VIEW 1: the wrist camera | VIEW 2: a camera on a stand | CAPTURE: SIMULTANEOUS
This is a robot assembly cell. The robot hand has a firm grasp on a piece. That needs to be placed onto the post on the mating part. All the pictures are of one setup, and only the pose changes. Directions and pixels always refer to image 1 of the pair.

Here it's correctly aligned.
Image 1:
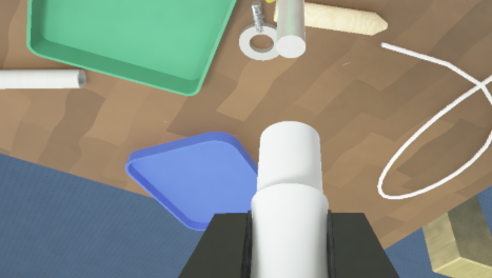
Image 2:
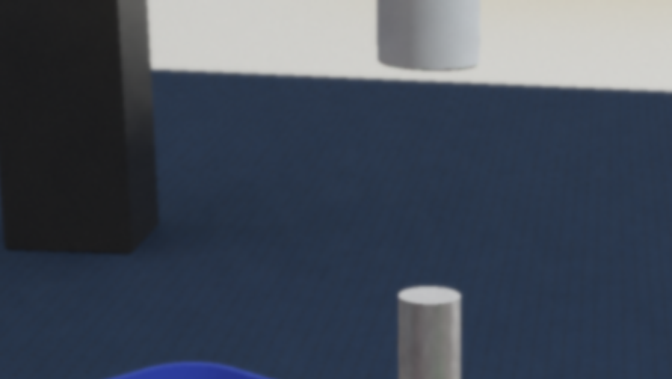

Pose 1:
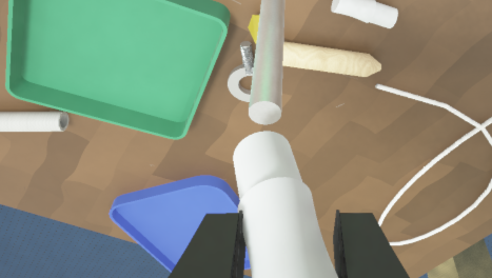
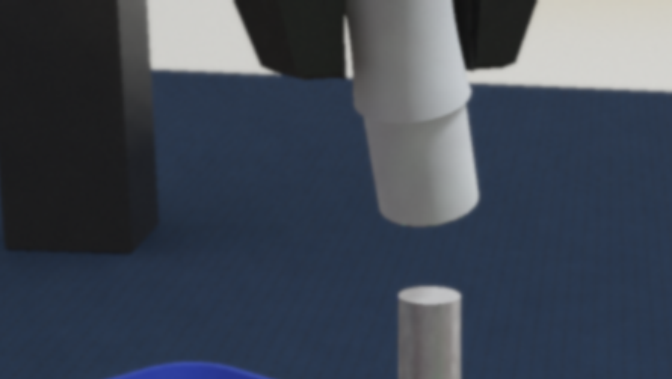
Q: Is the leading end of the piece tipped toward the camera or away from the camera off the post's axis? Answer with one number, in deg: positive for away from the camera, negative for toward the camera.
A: +11
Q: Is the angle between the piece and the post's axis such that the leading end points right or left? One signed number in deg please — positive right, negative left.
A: -13
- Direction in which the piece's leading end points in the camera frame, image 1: [-0.24, -0.43, 0.87]
